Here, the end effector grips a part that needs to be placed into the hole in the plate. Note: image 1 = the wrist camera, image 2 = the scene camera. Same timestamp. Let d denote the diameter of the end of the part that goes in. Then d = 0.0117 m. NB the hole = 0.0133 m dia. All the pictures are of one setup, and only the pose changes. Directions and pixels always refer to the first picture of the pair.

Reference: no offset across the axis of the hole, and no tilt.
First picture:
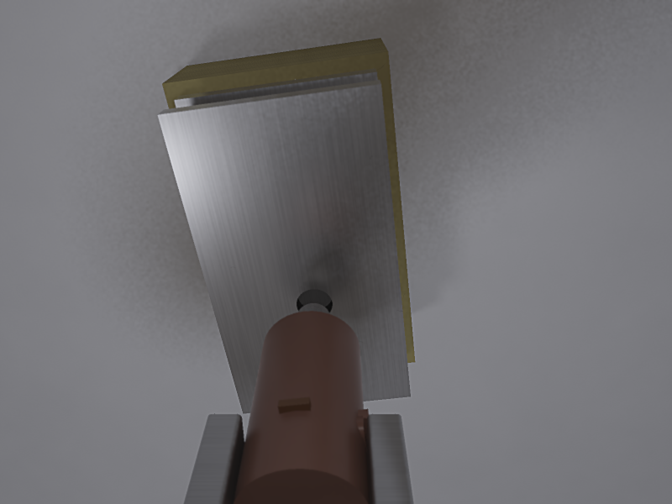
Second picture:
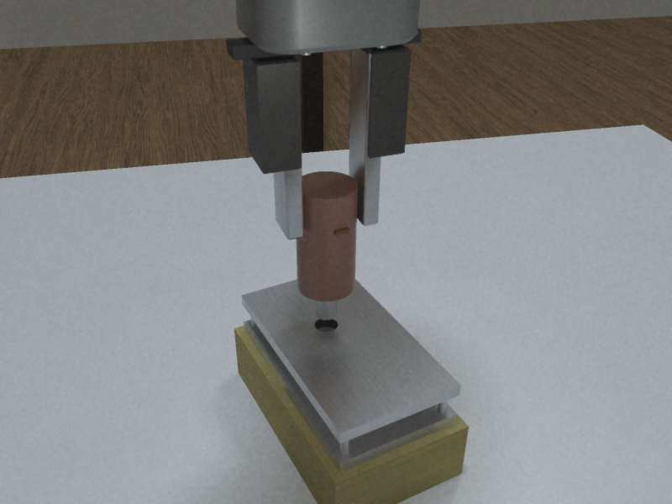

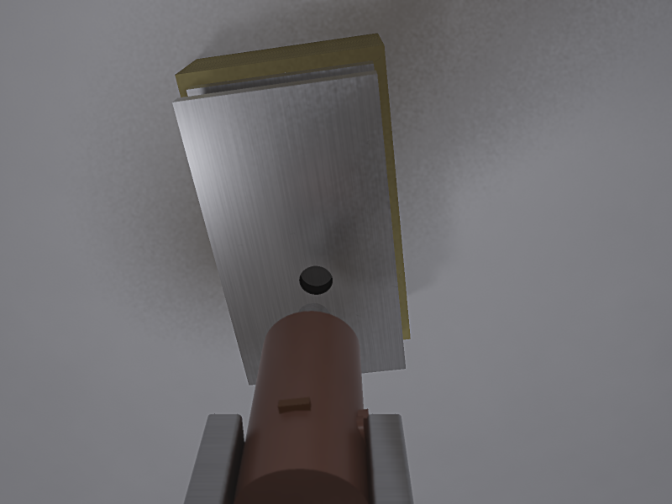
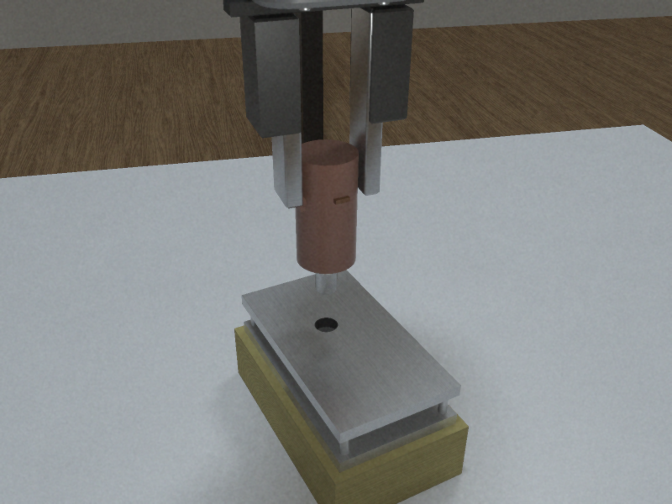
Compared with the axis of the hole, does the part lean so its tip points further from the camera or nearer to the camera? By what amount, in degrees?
0.0 deg

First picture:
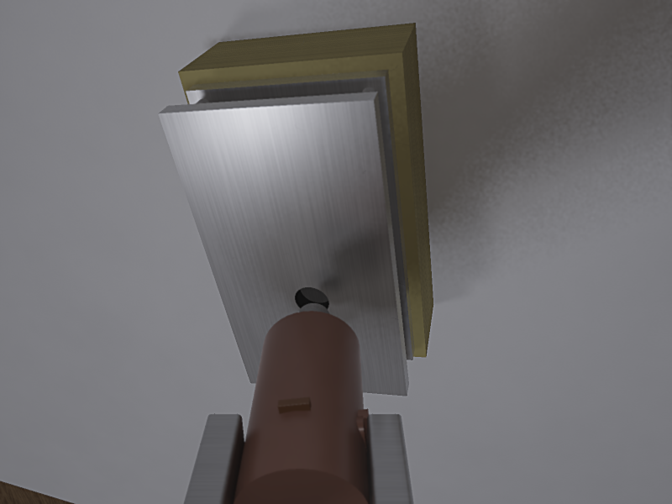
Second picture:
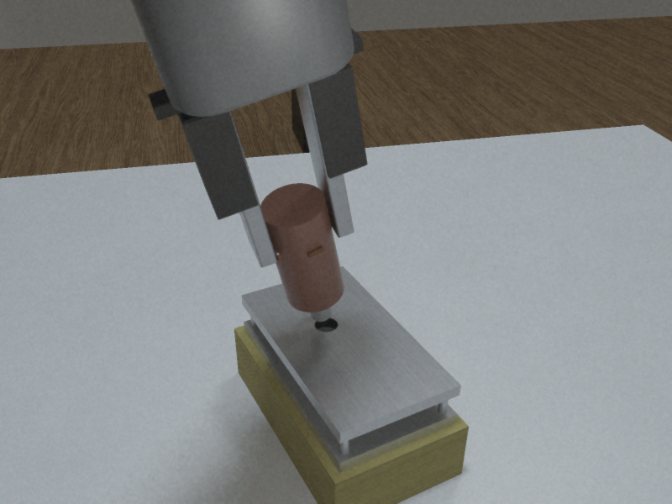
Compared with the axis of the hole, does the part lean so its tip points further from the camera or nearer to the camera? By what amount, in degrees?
further, 12.3 deg
